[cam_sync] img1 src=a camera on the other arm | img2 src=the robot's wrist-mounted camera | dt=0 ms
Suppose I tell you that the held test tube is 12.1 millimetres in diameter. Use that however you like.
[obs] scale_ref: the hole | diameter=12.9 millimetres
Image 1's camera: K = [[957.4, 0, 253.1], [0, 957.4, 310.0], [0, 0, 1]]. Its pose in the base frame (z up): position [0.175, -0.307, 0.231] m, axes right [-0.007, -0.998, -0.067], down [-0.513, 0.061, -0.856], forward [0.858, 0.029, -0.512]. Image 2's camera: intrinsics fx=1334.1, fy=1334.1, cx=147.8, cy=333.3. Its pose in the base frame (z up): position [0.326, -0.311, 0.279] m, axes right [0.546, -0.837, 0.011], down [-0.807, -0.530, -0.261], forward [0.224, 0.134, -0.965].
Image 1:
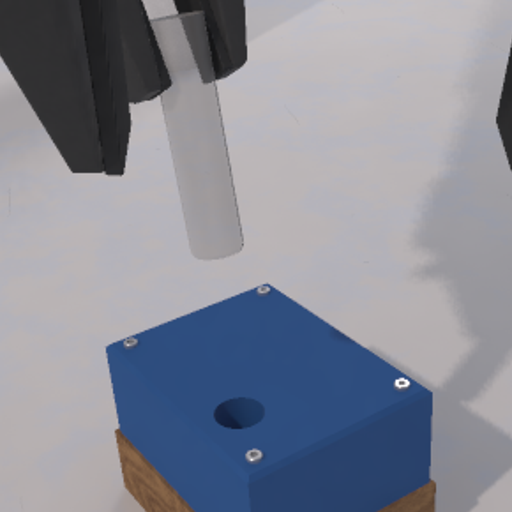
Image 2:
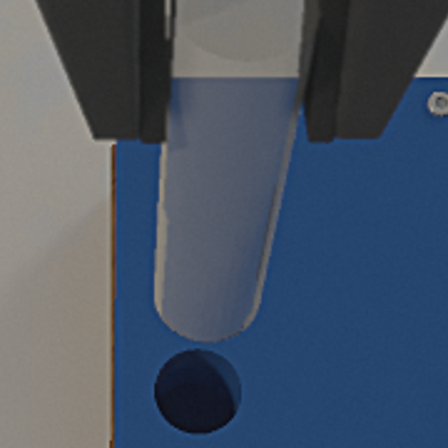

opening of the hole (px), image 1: (239, 412)
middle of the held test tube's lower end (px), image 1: (218, 251)
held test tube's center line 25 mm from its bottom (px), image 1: (197, 142)
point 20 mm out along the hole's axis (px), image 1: (233, 345)
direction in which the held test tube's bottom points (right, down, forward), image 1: [0.16, 0.92, 0.36]
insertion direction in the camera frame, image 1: [0.07, 0.86, 0.51]
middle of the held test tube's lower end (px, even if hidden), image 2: (206, 298)
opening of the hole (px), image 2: (198, 391)
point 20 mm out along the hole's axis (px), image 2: (205, 358)
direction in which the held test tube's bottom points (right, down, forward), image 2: [-0.02, 0.44, 0.90]
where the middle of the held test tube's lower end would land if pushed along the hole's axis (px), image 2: (190, 386)
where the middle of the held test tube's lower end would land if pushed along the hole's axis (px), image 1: (233, 413)

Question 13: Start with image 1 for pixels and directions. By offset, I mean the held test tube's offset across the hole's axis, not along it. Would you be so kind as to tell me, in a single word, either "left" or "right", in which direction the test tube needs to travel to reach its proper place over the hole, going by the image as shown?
right

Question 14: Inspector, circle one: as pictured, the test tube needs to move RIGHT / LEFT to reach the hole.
Right

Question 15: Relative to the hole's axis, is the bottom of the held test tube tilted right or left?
right

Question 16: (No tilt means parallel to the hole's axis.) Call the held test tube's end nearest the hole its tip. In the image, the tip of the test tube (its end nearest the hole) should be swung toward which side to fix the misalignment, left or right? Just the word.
left

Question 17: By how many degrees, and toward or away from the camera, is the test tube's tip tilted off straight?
10 degrees, toward the camera.

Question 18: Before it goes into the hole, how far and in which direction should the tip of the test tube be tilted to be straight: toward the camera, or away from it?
10° away from the camera

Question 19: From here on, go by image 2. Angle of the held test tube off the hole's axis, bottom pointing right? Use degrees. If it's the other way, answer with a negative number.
-1

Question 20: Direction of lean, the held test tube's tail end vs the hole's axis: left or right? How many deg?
1 deg right
